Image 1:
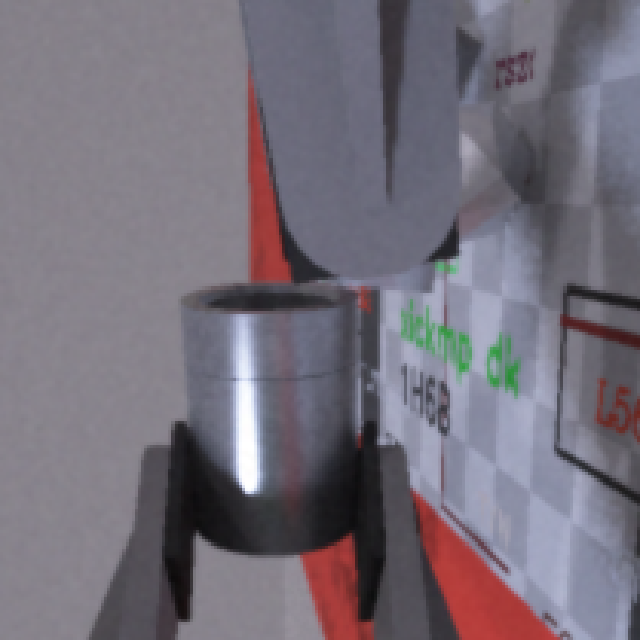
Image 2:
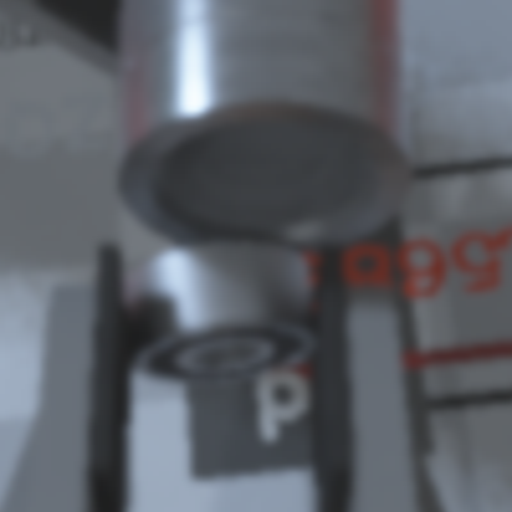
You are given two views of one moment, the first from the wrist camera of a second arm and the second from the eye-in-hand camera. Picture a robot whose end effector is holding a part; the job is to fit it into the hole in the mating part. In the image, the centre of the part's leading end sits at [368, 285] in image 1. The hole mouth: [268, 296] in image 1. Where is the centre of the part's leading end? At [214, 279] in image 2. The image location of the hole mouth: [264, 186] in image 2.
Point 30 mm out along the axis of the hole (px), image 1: [261, 58]
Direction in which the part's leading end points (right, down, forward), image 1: [-0.09, 0.96, 0.26]
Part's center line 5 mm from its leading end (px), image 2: [221, 329]
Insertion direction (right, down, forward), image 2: [-0.01, -0.91, 0.42]
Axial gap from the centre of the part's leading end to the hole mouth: 1.7 mm
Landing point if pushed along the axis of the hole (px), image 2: [214, 262]
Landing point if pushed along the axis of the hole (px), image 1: [368, 298]
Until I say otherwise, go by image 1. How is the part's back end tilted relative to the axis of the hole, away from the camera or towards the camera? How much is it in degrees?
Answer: Away, 8 deg
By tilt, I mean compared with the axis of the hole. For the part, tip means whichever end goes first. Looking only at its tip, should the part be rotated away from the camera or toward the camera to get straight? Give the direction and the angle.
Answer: Away from the camera, 8°
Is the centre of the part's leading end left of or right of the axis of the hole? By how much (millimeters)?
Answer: Right, 13.7 mm
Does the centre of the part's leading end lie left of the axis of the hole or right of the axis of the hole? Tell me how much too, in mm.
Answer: Right, 13.7 mm
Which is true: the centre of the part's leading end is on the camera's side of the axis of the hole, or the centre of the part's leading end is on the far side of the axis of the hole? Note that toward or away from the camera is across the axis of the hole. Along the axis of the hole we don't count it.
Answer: Camera's side
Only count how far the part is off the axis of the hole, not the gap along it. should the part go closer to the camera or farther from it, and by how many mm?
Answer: farther from the camera, 3.2 mm
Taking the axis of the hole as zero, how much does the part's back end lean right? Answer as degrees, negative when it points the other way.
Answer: 7
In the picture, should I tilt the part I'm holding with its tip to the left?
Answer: No
